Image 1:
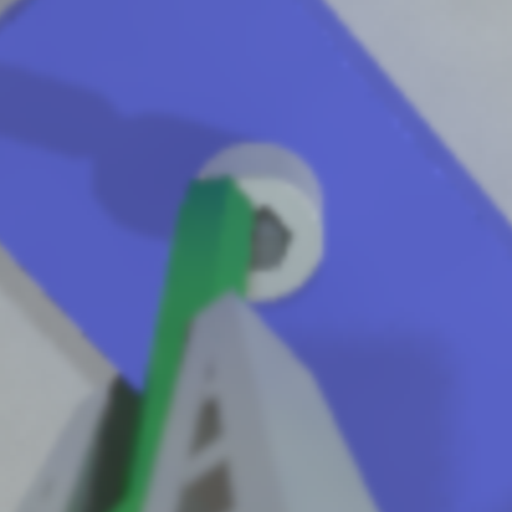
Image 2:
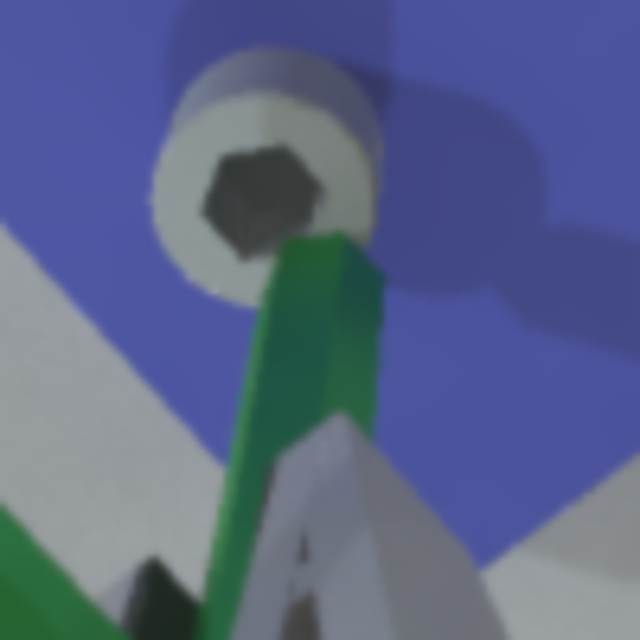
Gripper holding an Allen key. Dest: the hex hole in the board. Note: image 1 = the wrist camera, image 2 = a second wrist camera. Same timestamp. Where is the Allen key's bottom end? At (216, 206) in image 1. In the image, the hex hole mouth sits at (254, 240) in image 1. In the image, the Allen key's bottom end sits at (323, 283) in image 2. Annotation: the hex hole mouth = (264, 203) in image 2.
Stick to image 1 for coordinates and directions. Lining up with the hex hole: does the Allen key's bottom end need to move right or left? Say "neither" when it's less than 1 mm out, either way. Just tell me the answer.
right
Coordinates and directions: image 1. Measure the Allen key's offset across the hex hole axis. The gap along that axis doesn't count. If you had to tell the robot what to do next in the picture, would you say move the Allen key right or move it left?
I'd say move it right.
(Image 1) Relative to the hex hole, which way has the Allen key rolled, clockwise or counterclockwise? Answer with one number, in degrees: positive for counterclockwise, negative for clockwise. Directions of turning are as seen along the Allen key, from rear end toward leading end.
0
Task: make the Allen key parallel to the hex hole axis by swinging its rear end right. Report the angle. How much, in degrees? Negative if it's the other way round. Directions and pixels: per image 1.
0
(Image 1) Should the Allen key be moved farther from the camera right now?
Yes
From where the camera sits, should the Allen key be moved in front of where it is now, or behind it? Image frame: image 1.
behind
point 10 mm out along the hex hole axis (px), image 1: (251, 275)
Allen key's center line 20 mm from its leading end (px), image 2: (307, 403)
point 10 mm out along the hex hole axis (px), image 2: (253, 254)
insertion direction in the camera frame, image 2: [0.00, -0.24, 0.97]
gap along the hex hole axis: 2.4 mm
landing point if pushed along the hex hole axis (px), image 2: (325, 271)
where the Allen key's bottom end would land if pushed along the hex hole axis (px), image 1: (217, 199)
